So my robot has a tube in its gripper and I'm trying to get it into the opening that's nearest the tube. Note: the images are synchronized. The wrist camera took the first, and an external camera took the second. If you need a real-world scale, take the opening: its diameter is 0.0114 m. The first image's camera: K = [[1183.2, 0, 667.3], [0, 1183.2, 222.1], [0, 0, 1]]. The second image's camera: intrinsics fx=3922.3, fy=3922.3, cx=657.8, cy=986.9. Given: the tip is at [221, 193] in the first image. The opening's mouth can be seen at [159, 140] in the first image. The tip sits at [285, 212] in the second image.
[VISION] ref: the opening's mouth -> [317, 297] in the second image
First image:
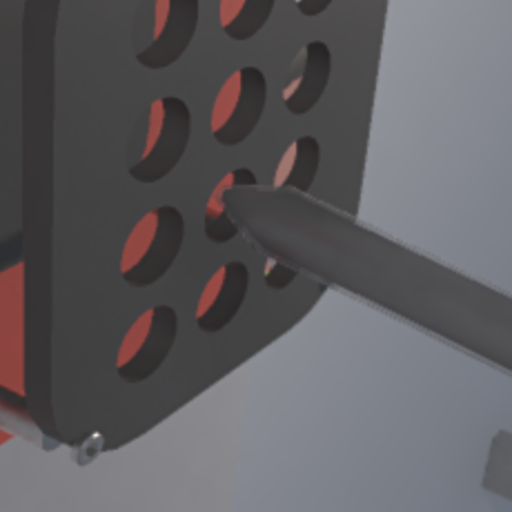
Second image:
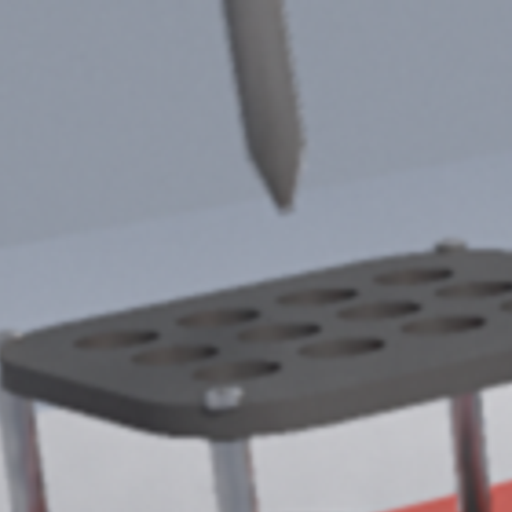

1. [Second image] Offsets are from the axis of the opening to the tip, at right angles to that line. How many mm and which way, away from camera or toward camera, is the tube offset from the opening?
1.4 mm away from the camera.
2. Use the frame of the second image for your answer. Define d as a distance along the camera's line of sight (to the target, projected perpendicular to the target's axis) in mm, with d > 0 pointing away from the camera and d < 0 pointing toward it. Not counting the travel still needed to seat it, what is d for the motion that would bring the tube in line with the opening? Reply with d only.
-1.4
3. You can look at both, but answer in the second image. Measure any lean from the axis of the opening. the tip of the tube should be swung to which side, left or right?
left
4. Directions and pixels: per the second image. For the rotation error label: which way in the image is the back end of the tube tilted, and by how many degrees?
Left, 3°
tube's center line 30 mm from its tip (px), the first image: [431, 295]
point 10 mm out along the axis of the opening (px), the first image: [226, 167]
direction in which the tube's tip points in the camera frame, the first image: [-0.89, -0.40, 0.20]
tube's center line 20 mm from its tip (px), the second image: [261, 62]
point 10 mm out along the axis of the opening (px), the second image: [309, 223]
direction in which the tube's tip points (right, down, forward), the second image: [0.13, 0.92, 0.37]
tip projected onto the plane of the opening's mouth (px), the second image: [295, 297]
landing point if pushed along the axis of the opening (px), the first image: [143, 160]
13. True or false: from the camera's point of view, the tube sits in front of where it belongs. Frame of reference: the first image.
True
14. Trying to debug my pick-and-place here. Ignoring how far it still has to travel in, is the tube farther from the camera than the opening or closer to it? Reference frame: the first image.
Closer
